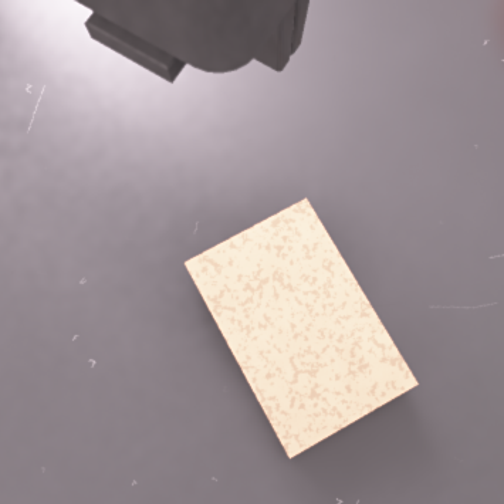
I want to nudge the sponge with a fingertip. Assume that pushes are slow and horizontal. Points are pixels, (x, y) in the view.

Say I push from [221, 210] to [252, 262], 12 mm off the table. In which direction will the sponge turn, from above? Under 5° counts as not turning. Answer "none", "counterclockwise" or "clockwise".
none
